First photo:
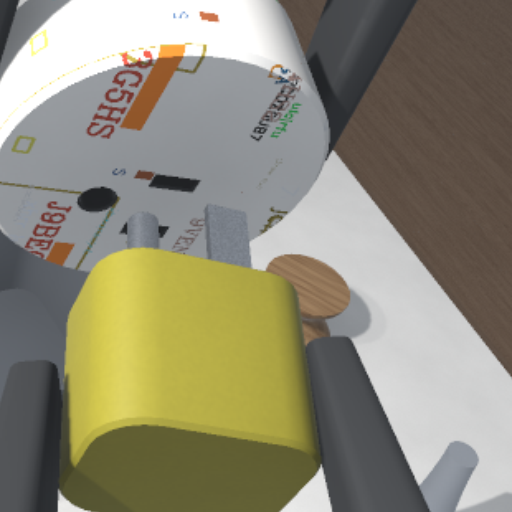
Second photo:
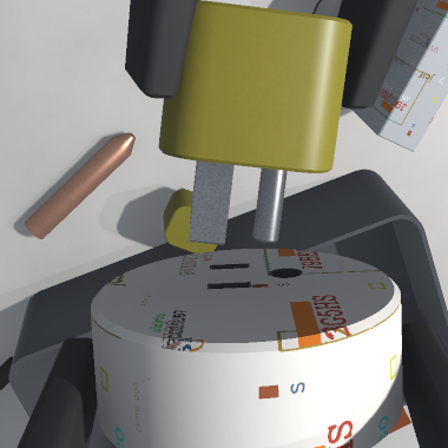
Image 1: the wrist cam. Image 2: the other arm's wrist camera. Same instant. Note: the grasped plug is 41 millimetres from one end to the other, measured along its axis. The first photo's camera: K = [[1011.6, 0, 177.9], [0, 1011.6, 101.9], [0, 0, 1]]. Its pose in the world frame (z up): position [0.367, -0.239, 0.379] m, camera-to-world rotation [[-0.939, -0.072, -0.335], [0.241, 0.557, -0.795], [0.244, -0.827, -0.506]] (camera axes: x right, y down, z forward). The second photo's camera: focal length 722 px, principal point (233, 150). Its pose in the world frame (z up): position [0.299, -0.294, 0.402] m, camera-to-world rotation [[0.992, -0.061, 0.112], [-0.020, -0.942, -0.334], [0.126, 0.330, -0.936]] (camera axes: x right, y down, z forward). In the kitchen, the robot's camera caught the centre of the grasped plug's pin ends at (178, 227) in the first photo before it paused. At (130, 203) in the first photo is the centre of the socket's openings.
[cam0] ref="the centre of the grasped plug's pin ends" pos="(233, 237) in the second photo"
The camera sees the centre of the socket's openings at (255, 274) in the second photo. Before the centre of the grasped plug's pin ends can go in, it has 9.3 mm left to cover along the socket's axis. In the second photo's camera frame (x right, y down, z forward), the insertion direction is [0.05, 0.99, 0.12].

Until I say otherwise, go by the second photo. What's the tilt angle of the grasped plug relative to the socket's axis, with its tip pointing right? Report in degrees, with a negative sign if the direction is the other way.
-10
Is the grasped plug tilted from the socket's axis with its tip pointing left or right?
Left
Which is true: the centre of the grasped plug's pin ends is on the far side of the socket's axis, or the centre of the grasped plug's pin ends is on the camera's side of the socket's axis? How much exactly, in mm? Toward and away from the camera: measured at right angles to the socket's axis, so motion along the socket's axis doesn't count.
7 mm to the camera's side
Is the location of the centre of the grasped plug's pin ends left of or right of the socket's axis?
Left
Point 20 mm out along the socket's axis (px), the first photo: (150, 309)
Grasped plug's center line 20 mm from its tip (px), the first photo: (183, 338)
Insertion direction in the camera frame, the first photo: [-0.18, -0.73, 0.66]
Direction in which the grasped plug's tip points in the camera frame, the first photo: [-0.03, -0.69, 0.72]
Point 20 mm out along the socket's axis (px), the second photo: (251, 173)
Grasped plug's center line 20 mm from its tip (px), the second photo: (246, 129)
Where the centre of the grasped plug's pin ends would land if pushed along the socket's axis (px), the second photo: (236, 285)
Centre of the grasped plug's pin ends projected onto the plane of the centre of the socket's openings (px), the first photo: (168, 181)
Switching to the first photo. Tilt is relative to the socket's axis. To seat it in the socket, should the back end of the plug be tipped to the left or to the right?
right
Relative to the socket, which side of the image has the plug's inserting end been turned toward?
Right
